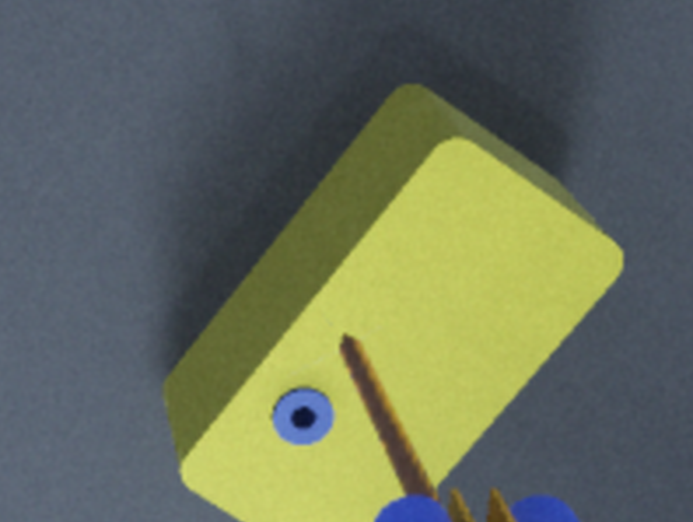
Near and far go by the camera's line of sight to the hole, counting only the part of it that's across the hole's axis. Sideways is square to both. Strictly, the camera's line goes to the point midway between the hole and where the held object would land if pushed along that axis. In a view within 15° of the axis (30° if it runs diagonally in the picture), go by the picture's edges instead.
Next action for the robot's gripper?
Shift the gripped part 0.0092 m left and 0.0225 m farther from the camera. Then push it straight in.
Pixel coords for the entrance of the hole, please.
(303, 418)
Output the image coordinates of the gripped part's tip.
(344, 334)
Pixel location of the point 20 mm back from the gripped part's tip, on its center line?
(377, 403)
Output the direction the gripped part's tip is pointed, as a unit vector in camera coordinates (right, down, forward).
[0.00, -0.35, 0.94]
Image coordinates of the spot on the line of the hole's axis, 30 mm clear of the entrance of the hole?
(343, 520)
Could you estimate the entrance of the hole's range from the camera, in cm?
27.4 cm
